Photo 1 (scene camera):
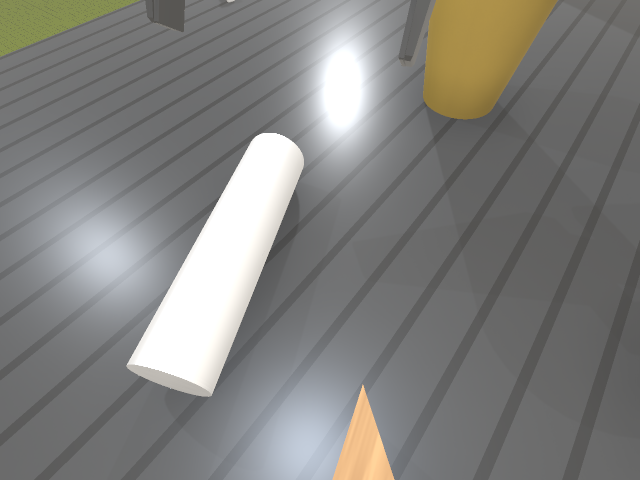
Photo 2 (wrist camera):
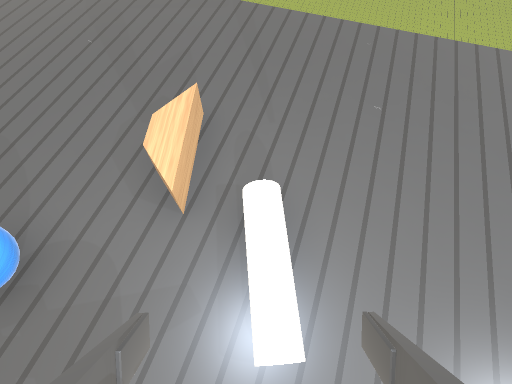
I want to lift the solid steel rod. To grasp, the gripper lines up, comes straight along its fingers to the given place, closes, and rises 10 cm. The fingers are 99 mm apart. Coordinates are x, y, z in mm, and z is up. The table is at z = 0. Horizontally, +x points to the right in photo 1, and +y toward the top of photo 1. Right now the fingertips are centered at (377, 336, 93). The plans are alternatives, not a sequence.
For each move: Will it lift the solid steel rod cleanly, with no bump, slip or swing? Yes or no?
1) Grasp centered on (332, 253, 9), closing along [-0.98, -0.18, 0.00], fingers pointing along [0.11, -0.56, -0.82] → No
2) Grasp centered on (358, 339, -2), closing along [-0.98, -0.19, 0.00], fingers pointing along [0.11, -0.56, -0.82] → No
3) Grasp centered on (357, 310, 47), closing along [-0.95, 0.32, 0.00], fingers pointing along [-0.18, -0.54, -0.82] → No
